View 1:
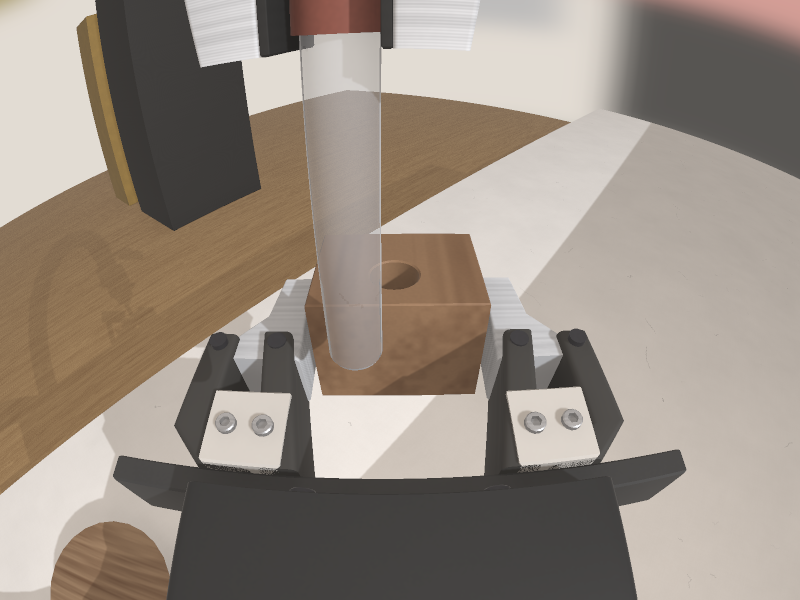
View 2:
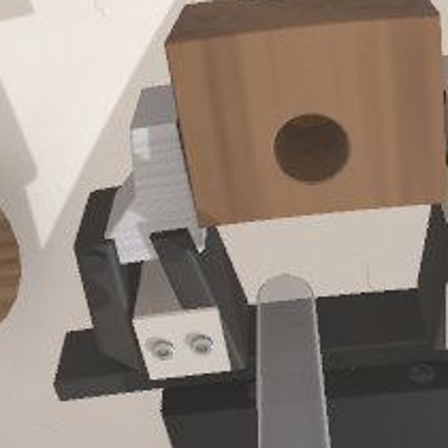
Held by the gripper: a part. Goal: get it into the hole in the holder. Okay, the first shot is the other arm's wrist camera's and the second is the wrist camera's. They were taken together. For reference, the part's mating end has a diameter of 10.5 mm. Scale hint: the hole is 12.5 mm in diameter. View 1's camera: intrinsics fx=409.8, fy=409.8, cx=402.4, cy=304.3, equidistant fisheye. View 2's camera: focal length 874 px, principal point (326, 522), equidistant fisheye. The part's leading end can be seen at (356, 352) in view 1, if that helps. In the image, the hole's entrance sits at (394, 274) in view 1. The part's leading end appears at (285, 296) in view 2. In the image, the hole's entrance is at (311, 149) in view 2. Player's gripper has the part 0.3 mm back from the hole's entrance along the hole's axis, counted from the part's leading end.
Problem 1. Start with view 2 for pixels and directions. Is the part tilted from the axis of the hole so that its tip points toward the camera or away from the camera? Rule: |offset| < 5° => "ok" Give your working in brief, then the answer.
If it were straight, the part would be seen about 30° from end-on
It's seen about 32° from end-on
Its tail end leans 32 - 30 = 2° away from the camera, so its tip points toward the camera
Final answer: ok
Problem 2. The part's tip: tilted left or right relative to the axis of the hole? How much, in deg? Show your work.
Tip at (285, 296)
30 mm back along its center line: (291, 398)
If it were straight, that would be at (286, 394)
The difference has a component of 4.8 px right
At about 6.45 px/mm, that's 4.8 / 6.45 = 0.7 mm
Its tail end leans asin(0.7 / 30) = 1° that way, so its tip points left
Final answer: 1° left
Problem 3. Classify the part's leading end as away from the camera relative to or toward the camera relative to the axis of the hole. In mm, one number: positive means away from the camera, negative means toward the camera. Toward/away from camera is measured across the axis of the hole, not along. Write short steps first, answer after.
View 2: tip at (285, 296), hole at (311, 149)
View 1: tip at (356, 352), hole at (394, 274)
Let g be the gap along the axis, d the offset away from view 2's camera, and s the offset to the right in view 2
s ≈ -5.2 mm
In view 2 it looks 26.4 mm out along the axis: 0.35 g + 0.93 d + 0.05 s = 26.4
In view 1 it looks -15.3 mm out along the axis: 0.83 g - 0.56 d - 0.05 s = -15.3
Solving: g = 0.5 mm, d = 28.5 mm
Final answer: 28.5
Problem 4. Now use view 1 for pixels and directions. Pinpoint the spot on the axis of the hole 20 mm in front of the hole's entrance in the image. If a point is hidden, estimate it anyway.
(393, 201)
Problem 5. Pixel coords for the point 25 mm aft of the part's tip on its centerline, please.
(348, 244)
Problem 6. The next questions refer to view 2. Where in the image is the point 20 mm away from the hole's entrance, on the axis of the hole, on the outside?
(314, 197)
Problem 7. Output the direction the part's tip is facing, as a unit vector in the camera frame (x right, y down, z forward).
[-0.07, -0.73, 0.68]
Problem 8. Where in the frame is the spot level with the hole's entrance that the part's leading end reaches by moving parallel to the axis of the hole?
(285, 295)
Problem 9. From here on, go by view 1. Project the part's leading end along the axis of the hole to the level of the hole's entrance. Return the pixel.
(356, 353)
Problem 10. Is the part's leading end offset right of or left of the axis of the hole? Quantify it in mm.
9.3 mm left
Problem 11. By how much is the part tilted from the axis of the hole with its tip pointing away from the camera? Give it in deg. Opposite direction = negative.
2
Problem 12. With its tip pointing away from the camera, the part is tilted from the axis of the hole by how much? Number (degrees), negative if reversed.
2
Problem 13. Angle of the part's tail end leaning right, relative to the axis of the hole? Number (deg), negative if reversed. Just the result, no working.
1
